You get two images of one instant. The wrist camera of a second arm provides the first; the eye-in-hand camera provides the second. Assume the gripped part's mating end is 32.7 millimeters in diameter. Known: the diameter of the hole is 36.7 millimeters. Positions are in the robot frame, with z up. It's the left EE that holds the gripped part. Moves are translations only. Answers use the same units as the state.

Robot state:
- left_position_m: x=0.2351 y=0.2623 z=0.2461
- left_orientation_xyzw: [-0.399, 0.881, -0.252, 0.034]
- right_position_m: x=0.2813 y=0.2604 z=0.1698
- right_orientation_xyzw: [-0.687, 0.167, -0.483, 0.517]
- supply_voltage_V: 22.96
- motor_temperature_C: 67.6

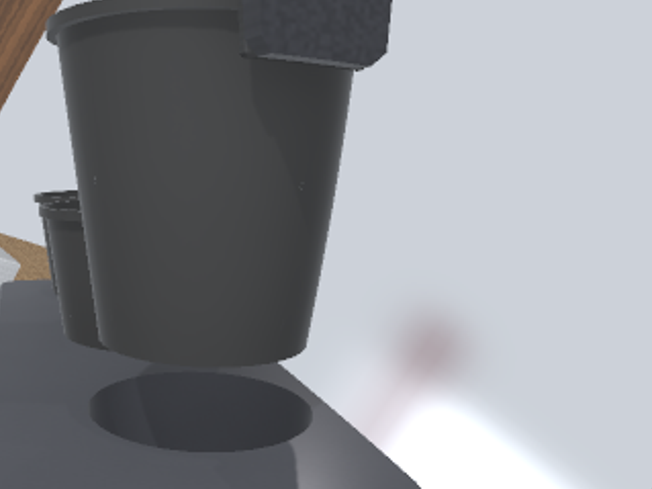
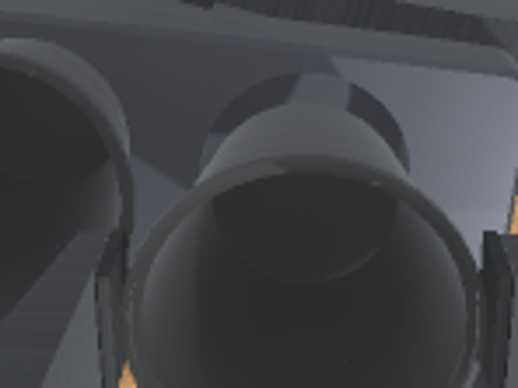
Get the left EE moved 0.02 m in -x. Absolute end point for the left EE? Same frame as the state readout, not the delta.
x=0.2151 y=0.2623 z=0.2461
